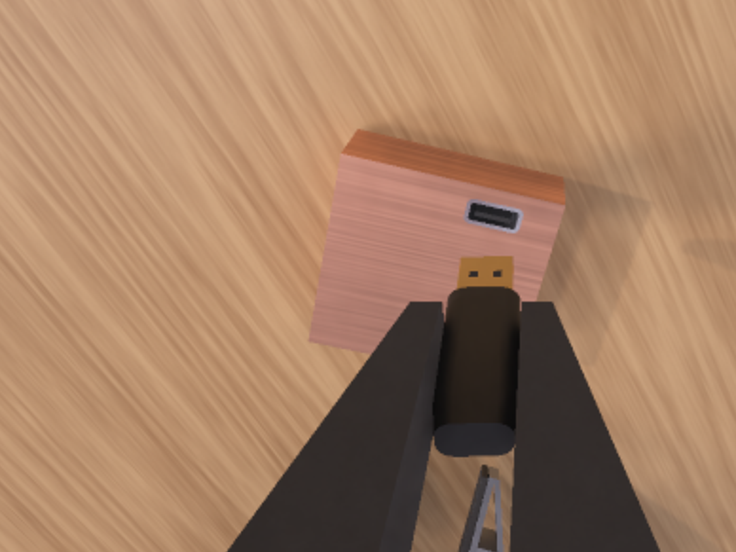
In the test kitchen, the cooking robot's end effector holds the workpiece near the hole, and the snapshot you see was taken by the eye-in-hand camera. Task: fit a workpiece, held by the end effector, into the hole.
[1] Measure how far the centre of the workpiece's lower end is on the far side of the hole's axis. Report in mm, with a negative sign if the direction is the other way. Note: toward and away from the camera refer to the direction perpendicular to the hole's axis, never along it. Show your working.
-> Tip at (487, 263), hole at (493, 216)
Gap along the axis ≈ 20.7 mm
Pushed straight in, it lands at (493, 216)
Its miss has a component of 0.5 px away from the camera
Scale that way ≈ 3.39 px/mm
Offset = 0.5 / 3.39 = 0.1 mm
=> 0.1

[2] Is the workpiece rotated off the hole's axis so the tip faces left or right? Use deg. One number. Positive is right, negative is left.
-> -2

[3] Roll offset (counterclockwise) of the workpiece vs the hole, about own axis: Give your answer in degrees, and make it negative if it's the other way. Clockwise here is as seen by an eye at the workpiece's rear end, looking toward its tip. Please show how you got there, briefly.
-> Across its tip, its midline runs from (460, 263) to (513, 262)
Matched to the hole, that would run from (461, 258) to (512, 267)
So it's rolled about 14° counterclockwise
=> 14

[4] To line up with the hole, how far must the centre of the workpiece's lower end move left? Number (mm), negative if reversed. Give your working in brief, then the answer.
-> Tip at (487, 263), hole at (493, 216)
Gap along the axis ≈ 20.7 mm
Pushed straight in, it lands at (493, 216)
Its miss has a component of 0.2 px left
Scale that way ≈ 3.88 px/mm
Offset = 0.2 / 3.88 = 0.1 mm
=> -0.1

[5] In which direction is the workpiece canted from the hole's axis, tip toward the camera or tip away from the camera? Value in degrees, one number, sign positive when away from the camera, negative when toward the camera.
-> -9

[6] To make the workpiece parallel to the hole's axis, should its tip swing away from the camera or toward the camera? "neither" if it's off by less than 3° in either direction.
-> away
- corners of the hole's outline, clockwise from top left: (471, 202), (519, 212), (514, 229), (467, 219)
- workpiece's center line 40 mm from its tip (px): (475, 425)
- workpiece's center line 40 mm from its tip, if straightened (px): (469, 400)
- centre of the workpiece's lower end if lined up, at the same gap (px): (487, 262)
